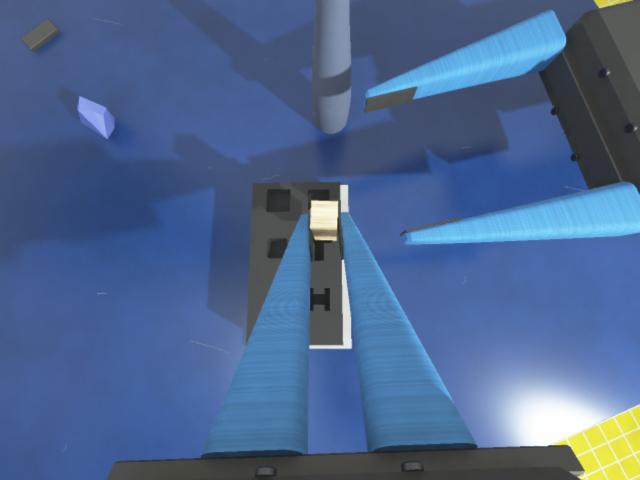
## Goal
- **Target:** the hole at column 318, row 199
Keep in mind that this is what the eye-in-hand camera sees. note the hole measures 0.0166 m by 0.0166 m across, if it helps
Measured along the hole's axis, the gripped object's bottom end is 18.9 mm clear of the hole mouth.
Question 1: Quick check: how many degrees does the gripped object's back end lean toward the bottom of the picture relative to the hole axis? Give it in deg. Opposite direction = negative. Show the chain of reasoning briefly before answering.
Tip at [326, 229]
30 mm back along its center line: [324, 218]
If it were straight, that would be at [325, 218]
The difference has a component of 0.2 px toward the top of the picture
At about 1.68 px/mm, that's 0.2 / 1.68 = 0.1 mm
Its back end leans asin(0.1 / 30) = 0° that way
So: 0
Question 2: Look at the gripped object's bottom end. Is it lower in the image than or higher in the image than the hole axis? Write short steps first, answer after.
Tip at [326, 229], hole at [318, 199]
Gap along the axis ≈ 18.9 mm
Pushed straight in, it lands at [326, 234]
Its miss has a component of 35.3 px toward the bottom of the picture
Scale that way ≈ 1.26 px/mm
Offset = 35.3 / 1.26 = 28.0 mm
So: lower
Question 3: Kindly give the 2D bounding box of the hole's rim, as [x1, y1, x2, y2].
[308, 189, 329, 210]
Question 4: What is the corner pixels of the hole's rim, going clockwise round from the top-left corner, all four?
[308, 189], [329, 189], [329, 209], [308, 210]
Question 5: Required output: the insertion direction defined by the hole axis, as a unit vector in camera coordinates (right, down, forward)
[0.03, 0.17, 0.98]
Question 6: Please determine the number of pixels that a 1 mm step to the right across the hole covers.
1.3
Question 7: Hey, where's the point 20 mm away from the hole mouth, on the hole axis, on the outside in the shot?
[317, 190]
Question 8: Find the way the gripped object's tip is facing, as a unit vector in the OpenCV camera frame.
[0.06, 0.18, 0.98]
